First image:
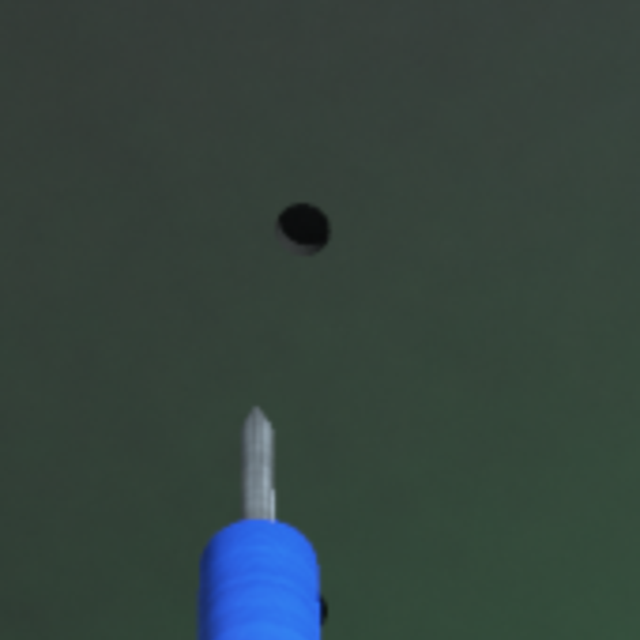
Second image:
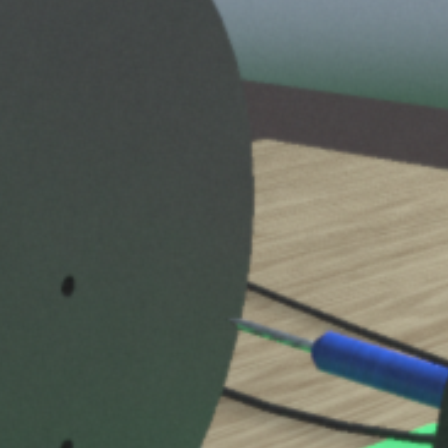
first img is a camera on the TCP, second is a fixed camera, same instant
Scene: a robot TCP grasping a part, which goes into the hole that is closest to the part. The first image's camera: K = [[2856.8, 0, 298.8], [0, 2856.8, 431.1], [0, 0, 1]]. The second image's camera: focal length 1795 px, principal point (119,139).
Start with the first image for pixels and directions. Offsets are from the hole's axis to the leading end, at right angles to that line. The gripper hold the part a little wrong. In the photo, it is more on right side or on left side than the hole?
Right side
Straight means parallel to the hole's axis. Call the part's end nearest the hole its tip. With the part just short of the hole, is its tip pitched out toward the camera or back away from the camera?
Out toward the camera
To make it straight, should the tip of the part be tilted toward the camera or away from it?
The tip should be tilted 5.9° away from the camera.
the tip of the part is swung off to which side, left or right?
left
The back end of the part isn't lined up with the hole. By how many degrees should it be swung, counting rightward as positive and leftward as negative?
-9.6°
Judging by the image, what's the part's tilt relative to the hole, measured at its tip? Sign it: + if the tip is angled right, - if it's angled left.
-9.6°
